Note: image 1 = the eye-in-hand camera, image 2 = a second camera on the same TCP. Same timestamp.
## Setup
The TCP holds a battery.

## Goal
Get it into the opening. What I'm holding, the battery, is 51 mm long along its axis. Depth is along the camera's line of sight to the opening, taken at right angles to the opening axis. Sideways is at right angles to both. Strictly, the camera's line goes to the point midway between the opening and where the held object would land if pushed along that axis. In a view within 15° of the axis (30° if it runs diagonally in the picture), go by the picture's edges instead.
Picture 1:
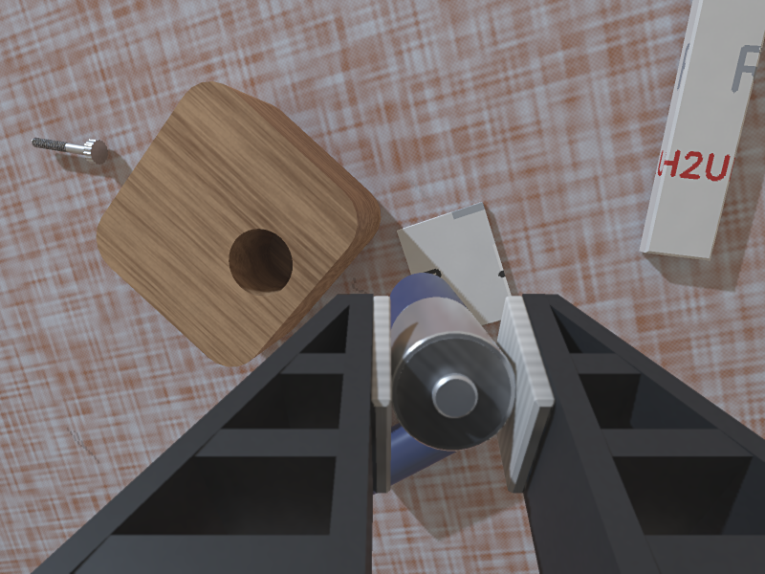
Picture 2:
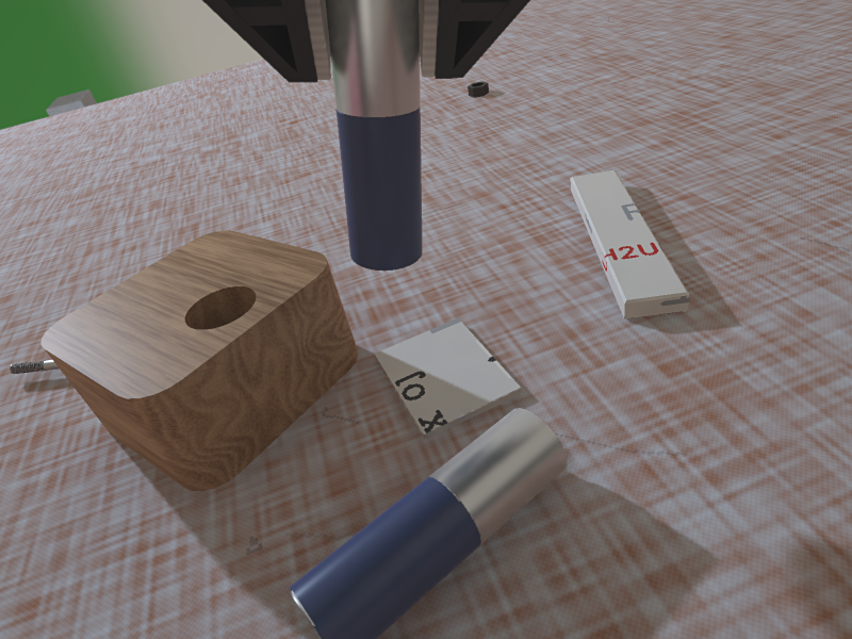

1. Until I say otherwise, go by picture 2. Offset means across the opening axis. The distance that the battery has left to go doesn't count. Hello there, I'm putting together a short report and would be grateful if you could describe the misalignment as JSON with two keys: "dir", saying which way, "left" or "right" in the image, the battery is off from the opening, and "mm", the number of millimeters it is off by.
{"dir": "right", "mm": 35.7}
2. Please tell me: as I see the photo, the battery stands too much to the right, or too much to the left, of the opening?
Too much to the right
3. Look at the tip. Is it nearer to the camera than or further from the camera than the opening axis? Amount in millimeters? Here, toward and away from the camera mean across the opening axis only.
17.6 mm nearer
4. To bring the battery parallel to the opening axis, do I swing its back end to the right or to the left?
Left
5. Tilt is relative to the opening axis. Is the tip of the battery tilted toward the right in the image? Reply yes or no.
no
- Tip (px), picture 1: [422, 306]
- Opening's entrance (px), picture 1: [260, 262]
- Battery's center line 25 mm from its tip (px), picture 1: [433, 337]
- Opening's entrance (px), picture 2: [220, 307]
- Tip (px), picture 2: [386, 254]
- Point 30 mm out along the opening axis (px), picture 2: [157, 179]
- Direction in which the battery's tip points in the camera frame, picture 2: [0.01, 0.81, 0.58]
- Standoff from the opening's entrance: 8.3 mm
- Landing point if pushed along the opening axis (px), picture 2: [395, 288]
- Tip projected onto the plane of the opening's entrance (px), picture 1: [426, 298]
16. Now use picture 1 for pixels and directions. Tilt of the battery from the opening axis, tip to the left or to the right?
Left
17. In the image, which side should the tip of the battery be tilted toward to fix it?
Right
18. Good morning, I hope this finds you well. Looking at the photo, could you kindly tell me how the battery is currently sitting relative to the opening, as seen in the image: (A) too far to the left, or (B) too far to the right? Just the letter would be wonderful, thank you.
B
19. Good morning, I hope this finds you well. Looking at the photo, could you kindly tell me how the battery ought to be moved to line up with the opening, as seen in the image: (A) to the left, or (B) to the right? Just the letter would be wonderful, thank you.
A
